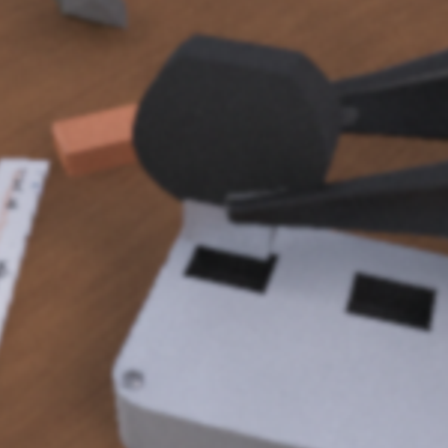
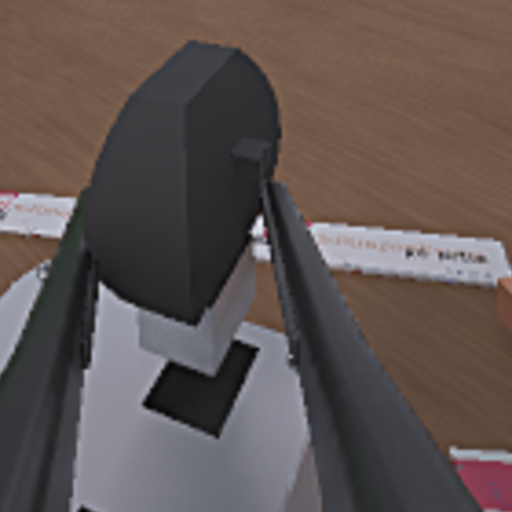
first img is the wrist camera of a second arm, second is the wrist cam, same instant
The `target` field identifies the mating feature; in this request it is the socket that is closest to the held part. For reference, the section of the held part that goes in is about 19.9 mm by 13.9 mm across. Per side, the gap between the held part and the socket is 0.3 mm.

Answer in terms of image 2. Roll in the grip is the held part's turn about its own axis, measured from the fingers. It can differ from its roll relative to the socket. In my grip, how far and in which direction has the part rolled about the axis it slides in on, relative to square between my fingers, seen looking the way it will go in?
27° clockwise
